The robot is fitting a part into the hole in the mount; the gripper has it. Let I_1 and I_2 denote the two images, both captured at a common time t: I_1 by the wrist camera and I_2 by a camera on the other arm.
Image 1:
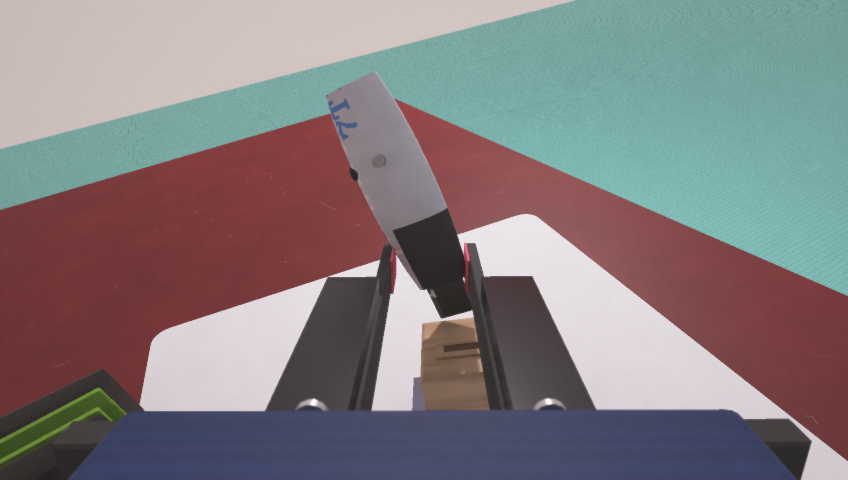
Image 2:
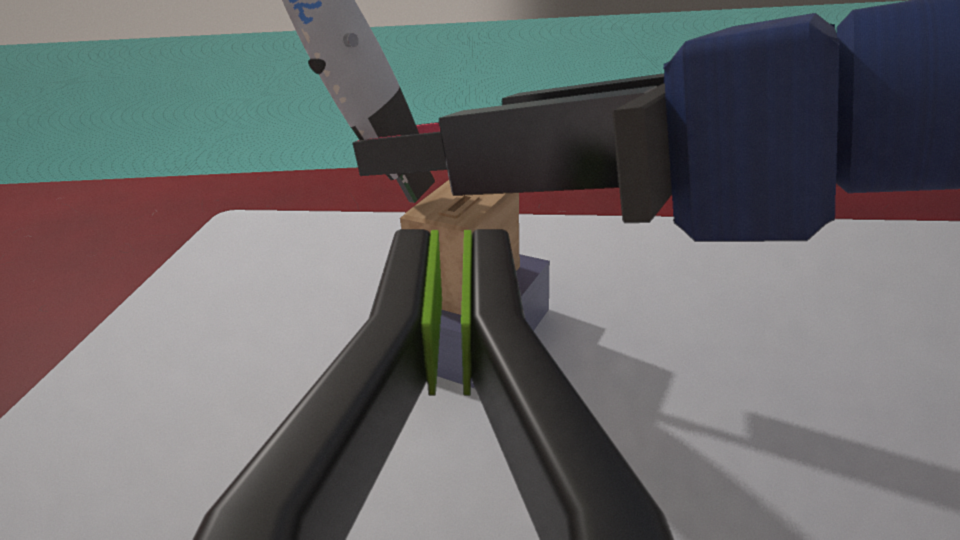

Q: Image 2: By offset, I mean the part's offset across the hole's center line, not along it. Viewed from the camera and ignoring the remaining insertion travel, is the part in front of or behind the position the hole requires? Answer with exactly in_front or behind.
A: behind
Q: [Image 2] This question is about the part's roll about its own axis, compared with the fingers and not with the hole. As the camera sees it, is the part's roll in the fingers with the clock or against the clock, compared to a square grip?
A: with the clock
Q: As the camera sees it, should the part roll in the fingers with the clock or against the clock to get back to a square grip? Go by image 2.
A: against the clock
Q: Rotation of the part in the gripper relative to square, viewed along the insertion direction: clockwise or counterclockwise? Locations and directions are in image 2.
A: Clockwise
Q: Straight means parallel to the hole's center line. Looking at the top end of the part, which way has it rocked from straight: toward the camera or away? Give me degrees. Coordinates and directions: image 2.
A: Toward the camera, 6.5°
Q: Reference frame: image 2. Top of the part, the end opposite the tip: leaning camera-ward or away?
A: Camera-ward
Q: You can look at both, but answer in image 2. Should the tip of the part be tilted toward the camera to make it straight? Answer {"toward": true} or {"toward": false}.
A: {"toward": true}
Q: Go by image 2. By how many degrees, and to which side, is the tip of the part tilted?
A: 19.9° to the right
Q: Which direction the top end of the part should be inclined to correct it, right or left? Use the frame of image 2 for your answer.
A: It should be inclined to the right.
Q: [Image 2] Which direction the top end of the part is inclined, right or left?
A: It is inclined to the left.
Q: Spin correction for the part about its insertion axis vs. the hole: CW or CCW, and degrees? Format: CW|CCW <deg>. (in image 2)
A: CCW 11.1
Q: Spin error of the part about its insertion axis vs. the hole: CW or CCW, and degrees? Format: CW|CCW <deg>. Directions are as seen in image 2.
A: CW 11.1
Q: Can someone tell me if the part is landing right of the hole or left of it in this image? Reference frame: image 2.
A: It's landing left of it.
